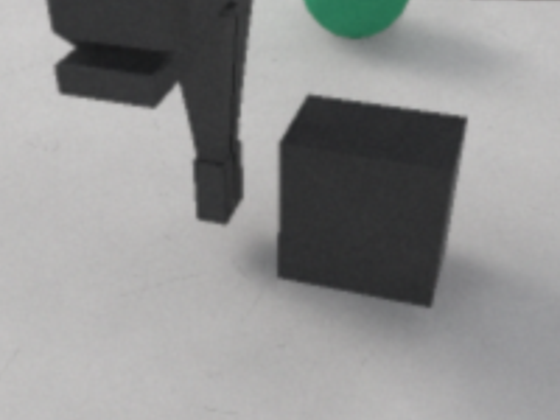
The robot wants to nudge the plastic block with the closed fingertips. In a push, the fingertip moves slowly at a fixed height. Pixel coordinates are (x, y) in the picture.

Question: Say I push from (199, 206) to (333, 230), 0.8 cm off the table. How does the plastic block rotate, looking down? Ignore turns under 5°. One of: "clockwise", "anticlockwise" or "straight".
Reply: straight

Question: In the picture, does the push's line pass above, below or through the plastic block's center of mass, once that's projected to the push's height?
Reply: Through it

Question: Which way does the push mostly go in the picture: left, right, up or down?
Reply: right
